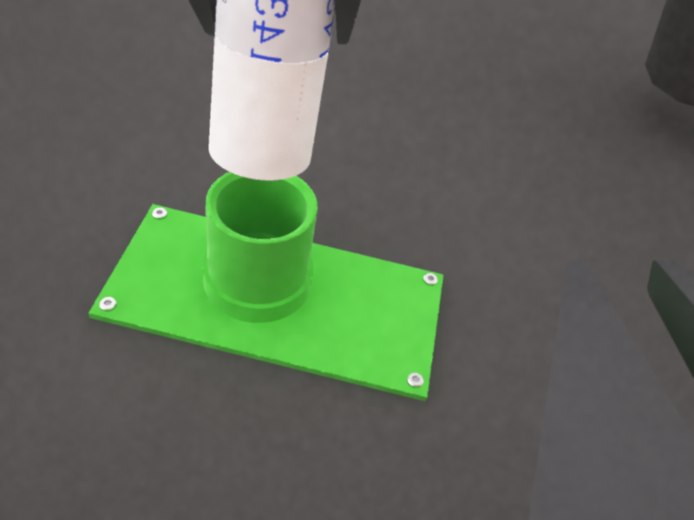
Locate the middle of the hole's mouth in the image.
[262, 201]
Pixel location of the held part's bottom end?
[260, 153]
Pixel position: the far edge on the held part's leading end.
[261, 128]
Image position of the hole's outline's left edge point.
[215, 198]
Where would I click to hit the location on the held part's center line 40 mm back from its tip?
[273, 33]
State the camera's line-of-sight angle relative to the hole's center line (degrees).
46°
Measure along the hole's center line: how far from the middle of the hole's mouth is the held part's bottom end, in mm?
29 mm
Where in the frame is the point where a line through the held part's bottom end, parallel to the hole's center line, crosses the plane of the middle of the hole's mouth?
[257, 215]
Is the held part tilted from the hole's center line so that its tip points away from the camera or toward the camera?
toward
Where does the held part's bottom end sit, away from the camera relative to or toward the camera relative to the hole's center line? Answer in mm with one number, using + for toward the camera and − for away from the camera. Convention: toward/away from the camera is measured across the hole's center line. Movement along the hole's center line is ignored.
+7
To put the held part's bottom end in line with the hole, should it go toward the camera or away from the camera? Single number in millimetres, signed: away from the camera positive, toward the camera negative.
+7
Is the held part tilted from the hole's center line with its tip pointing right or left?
left
